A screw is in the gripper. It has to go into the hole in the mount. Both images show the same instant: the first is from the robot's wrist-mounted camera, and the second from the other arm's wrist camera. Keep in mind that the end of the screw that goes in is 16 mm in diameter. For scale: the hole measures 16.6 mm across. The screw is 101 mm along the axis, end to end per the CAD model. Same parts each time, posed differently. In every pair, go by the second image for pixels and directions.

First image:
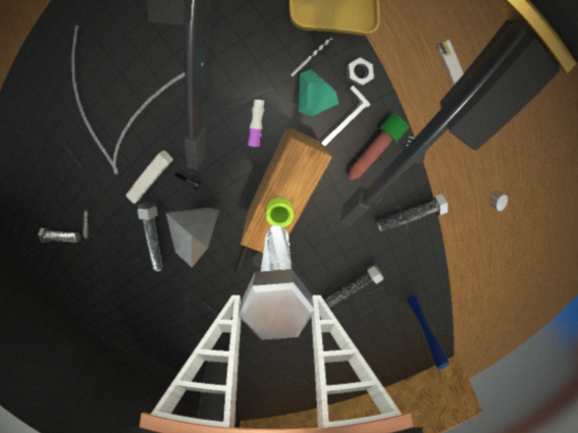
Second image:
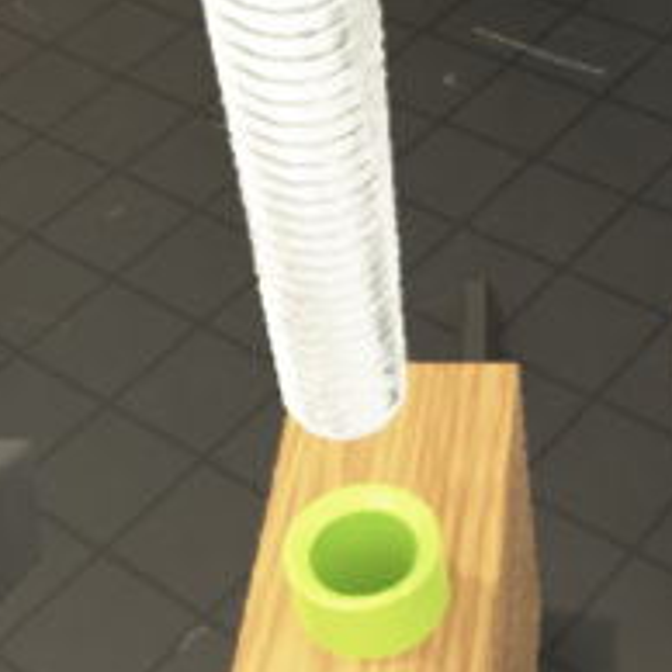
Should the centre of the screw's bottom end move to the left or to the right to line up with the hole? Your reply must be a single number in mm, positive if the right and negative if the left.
-2.5
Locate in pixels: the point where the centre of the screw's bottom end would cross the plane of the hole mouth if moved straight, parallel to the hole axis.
[378, 540]
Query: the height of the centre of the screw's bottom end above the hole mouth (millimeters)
31.4 mm

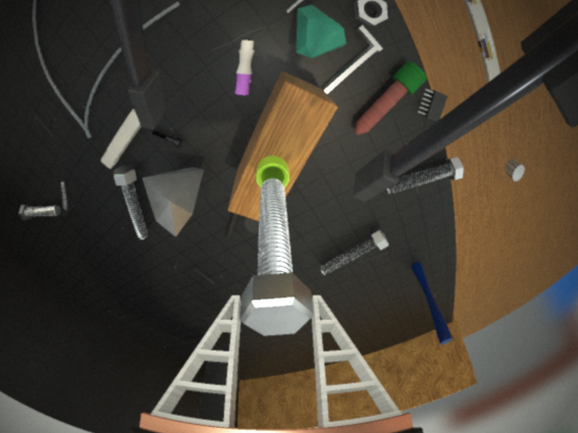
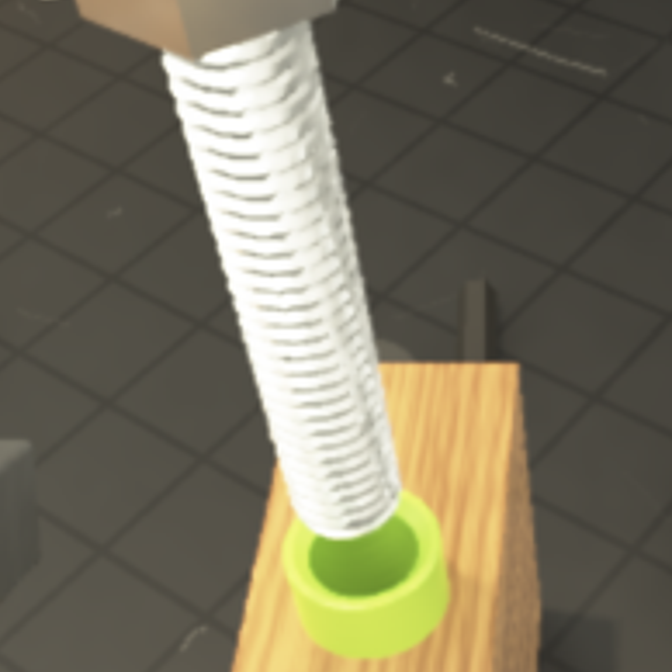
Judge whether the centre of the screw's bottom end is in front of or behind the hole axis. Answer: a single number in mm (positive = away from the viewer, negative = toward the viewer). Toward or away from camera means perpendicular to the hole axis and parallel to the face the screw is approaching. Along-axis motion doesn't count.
3.9
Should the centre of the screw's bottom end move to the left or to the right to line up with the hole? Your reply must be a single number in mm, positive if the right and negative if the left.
0.4
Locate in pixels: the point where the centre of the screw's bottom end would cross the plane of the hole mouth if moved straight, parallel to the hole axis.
[354, 524]
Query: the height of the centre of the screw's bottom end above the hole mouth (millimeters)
6.3 mm

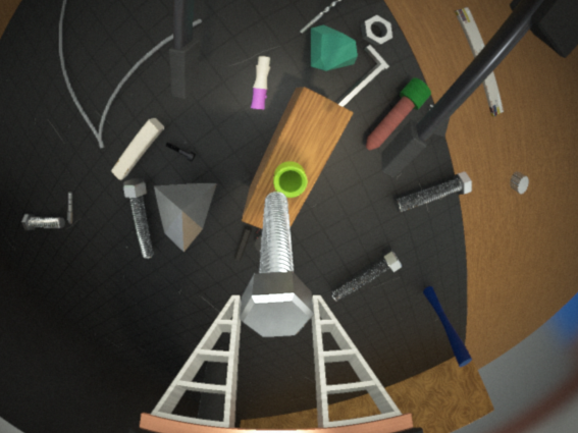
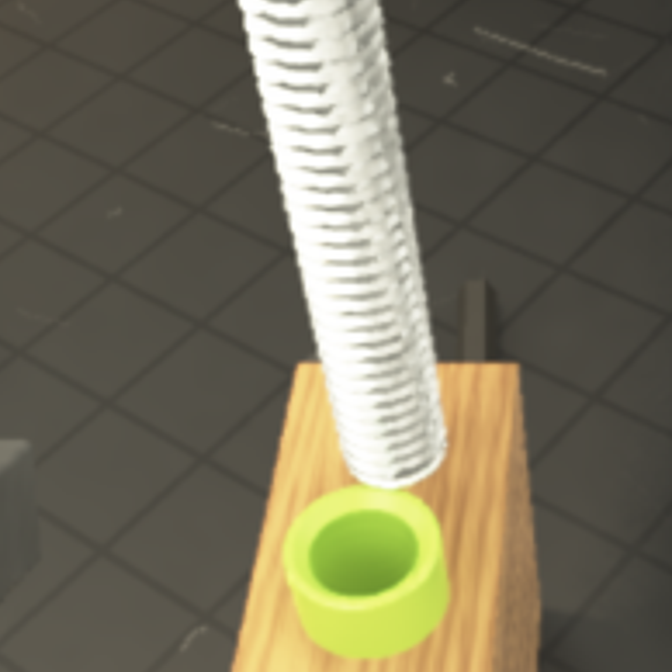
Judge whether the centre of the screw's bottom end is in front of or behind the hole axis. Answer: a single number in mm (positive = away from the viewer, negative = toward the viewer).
14.7
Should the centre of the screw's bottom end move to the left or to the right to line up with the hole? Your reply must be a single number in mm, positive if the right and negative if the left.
-7.7
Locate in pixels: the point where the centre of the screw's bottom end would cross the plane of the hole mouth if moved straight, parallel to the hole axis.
[397, 460]
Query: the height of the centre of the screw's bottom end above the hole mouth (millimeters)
1.9 mm
